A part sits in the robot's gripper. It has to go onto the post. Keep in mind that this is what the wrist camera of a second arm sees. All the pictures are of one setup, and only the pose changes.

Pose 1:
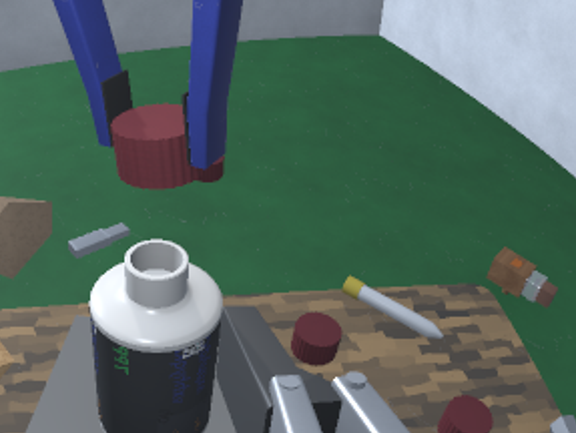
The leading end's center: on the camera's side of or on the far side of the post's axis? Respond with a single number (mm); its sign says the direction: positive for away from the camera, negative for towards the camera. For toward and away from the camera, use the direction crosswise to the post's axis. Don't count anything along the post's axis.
3

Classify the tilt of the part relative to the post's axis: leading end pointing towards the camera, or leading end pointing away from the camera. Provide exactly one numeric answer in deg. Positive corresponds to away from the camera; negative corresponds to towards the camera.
-4
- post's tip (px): (156, 258)

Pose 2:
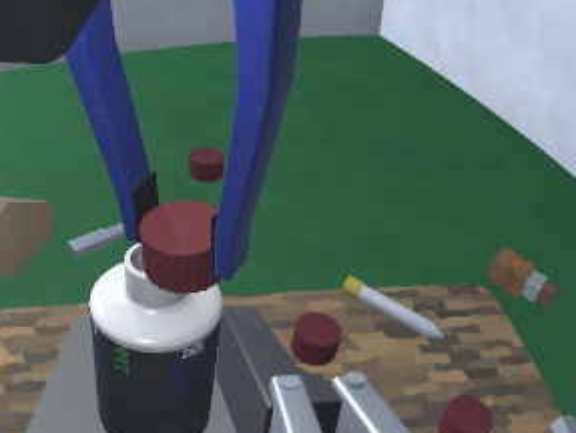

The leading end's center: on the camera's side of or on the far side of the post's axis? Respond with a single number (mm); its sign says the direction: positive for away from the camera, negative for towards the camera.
-8

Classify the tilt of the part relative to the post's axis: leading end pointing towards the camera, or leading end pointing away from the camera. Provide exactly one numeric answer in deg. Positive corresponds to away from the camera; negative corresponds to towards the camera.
3
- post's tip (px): (156, 258)

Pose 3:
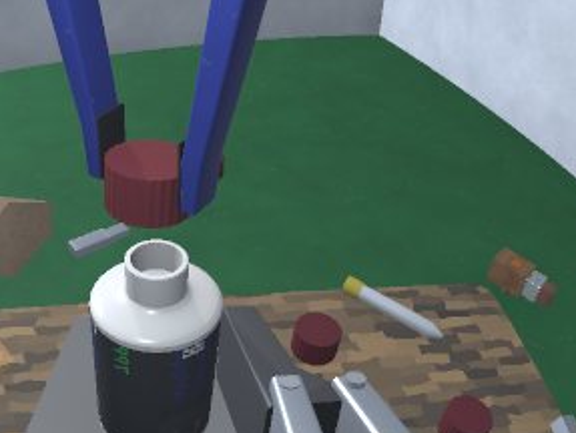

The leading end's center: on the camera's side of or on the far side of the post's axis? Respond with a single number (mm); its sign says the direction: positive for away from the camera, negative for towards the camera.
-5

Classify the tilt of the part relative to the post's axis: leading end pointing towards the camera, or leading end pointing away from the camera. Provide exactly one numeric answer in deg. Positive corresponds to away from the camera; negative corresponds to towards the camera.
-3
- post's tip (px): (156, 258)

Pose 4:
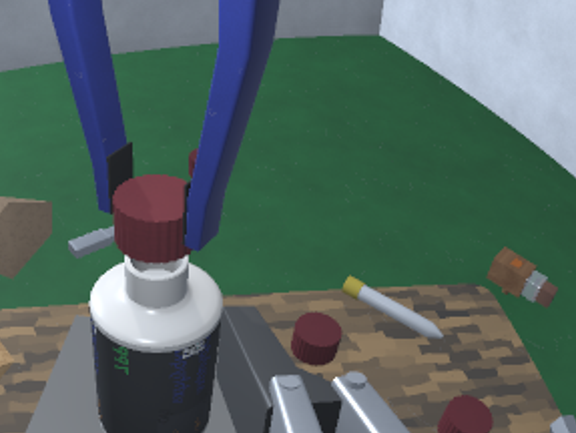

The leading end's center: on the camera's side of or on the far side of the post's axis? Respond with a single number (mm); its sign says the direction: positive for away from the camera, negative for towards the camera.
0

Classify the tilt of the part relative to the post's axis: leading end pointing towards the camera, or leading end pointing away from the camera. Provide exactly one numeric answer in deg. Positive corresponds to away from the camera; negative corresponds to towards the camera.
0
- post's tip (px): (156, 258)

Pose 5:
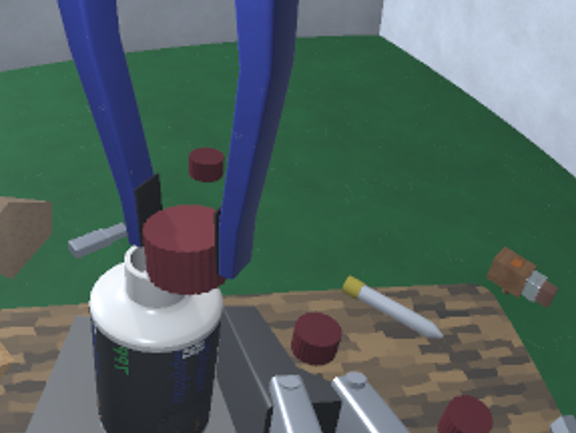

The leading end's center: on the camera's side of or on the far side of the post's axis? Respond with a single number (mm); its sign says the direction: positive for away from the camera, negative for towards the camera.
-11

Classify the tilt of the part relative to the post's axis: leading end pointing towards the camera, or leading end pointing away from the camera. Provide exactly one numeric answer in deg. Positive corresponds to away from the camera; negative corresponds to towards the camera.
-4
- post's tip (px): (156, 258)

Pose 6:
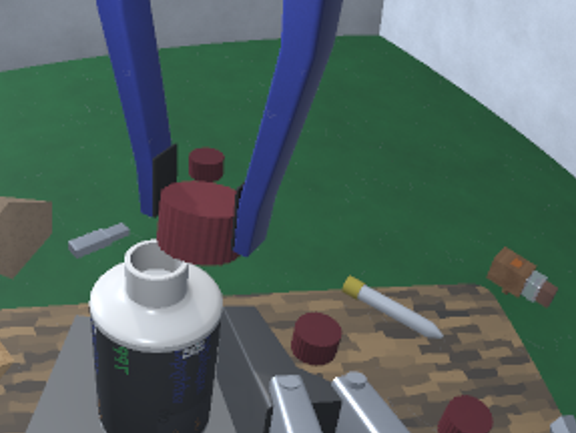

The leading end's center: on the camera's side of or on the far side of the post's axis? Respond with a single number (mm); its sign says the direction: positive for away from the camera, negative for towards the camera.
-9

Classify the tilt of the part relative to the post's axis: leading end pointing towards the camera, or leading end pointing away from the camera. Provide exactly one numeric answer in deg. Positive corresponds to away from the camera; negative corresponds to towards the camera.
-10
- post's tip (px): (156, 258)

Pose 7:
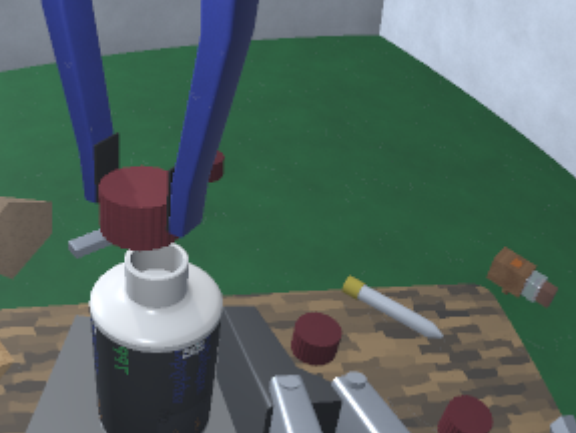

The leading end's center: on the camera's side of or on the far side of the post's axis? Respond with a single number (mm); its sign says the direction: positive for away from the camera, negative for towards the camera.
6

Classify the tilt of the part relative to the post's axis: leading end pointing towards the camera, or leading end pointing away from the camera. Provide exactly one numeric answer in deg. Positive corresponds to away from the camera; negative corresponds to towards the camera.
-3
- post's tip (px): (156, 258)

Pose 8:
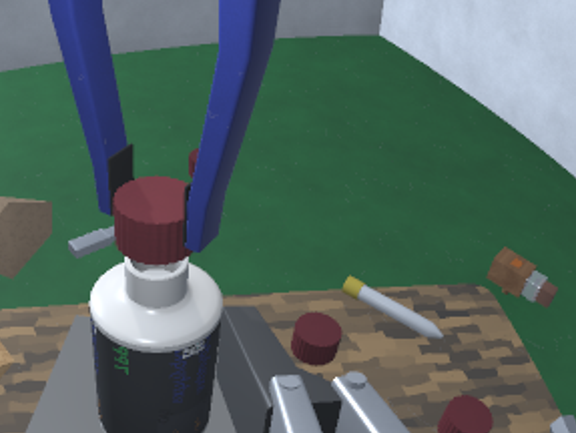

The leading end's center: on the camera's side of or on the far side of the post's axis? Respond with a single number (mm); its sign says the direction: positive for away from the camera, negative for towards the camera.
0

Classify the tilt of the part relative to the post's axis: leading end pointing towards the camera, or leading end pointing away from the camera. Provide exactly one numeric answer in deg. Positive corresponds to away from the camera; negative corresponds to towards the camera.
0
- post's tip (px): (156, 258)
